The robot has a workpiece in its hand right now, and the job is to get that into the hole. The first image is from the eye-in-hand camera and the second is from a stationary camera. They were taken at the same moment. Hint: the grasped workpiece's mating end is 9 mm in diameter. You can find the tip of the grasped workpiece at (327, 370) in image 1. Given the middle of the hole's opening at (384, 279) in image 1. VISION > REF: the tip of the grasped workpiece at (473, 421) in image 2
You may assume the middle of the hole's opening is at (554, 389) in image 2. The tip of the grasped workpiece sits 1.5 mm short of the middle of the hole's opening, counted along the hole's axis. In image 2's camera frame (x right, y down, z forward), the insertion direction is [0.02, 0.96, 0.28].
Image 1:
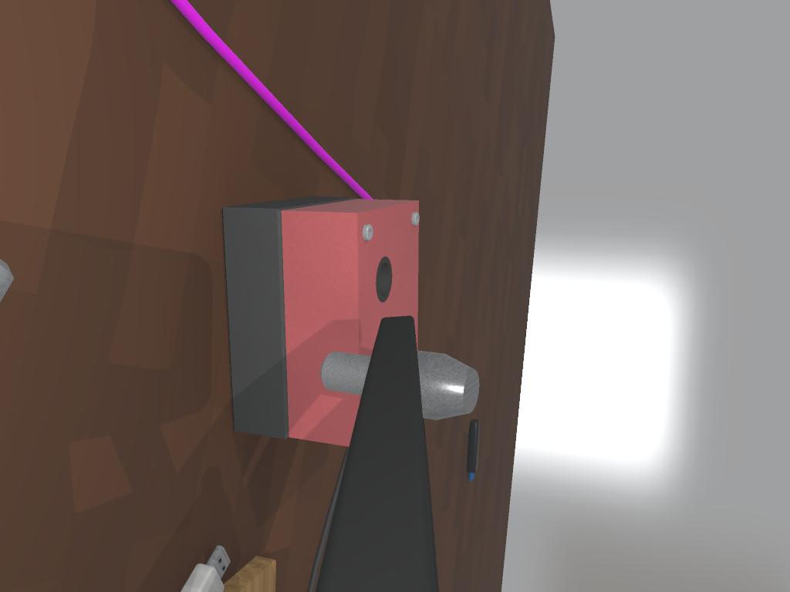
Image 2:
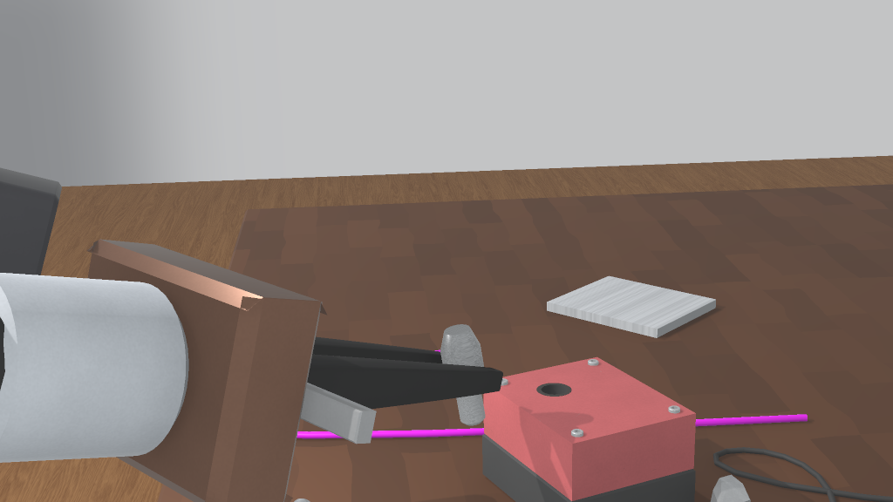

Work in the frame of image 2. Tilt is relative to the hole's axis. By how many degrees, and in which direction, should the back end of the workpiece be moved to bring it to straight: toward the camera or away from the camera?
2.8°, away from the camera
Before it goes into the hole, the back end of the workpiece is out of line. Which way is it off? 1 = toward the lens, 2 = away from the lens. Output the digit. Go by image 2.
1
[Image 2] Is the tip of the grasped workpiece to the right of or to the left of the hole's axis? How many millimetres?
30 mm left
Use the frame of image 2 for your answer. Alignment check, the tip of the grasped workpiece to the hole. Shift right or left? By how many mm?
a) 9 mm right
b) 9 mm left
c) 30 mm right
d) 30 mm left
c
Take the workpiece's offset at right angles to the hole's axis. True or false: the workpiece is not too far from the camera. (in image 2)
True
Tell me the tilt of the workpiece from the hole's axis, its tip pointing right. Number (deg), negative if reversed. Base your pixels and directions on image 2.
+8.3
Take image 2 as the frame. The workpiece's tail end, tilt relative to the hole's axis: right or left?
Left
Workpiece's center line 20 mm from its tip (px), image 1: (404, 381)
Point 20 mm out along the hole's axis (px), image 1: (451, 283)
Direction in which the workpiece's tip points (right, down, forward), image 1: [-0.88, -0.07, 0.47]
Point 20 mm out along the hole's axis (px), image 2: (554, 340)
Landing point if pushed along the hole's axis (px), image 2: (473, 425)
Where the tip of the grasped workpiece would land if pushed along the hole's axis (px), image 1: (321, 369)
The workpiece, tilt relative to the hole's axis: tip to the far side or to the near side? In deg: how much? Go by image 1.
8.7° to the far side
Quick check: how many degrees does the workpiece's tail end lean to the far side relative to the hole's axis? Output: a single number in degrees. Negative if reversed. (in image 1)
-8.7
